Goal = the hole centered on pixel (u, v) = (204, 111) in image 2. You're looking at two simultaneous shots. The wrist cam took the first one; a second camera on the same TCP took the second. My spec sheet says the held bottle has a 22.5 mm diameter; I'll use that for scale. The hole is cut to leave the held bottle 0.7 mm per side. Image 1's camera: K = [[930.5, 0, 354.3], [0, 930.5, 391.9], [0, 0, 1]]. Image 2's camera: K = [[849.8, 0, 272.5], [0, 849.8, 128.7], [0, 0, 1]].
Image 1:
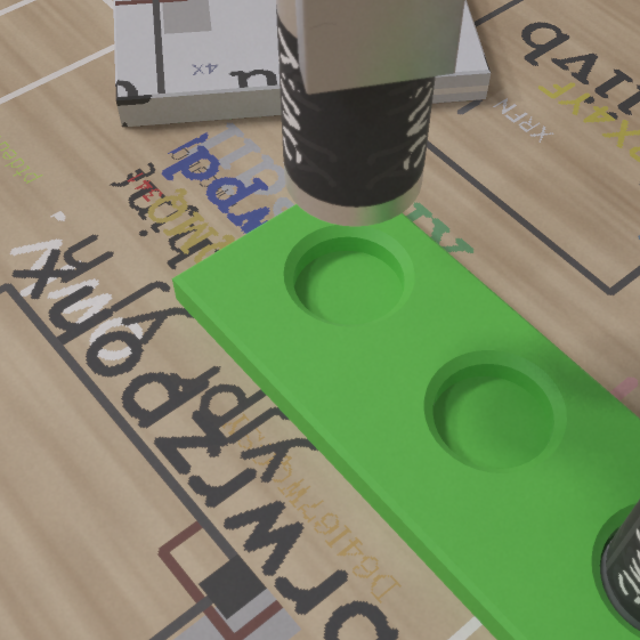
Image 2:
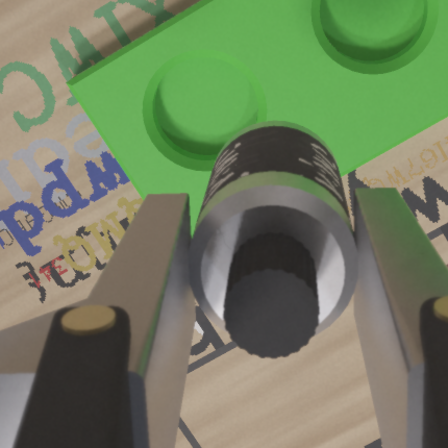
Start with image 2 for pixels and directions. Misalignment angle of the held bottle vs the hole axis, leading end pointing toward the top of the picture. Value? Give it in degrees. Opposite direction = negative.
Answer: +0.1
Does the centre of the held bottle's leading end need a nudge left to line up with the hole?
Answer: Yes
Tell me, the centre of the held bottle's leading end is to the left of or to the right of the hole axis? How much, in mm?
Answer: 15.4 mm right
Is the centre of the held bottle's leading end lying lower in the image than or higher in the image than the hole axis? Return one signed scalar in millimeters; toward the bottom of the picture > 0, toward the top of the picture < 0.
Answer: +3.4
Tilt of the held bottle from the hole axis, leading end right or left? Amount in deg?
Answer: 1.4° right
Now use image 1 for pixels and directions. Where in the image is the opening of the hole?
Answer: (349, 273)
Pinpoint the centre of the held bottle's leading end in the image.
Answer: (353, 184)
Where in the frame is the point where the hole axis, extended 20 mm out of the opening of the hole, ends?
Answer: (352, 208)
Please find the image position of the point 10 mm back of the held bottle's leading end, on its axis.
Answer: (354, 137)
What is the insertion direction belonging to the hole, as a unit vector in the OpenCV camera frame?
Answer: [-0.03, 0.53, 0.85]
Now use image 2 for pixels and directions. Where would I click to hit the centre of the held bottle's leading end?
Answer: (276, 180)
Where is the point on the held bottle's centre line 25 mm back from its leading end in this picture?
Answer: (274, 228)
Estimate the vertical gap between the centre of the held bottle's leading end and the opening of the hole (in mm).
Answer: 42.6
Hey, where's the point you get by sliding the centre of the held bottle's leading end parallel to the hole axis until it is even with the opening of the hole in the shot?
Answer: (273, 125)
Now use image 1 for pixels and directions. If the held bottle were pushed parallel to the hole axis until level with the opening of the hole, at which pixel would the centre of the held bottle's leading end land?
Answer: (346, 333)
